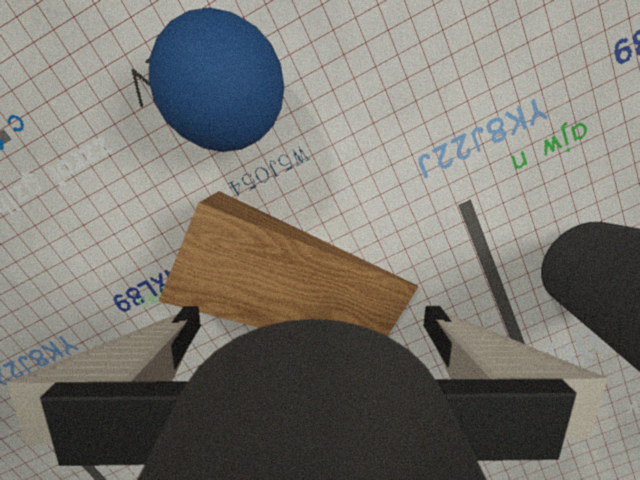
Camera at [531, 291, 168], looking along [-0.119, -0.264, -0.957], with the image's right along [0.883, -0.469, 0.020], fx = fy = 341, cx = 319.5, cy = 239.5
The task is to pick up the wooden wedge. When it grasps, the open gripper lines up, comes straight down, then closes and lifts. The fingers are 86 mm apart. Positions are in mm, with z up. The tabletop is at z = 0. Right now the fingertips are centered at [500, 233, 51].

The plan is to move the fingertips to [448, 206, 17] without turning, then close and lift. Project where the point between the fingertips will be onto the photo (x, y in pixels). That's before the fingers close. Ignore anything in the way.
[248, 367]

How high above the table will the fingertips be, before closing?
17 mm

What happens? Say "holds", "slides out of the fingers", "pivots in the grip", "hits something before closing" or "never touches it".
never touches it

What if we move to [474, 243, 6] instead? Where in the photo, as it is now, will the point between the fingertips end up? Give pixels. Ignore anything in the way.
[257, 278]

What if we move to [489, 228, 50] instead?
[294, 337]

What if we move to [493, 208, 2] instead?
[323, 311]
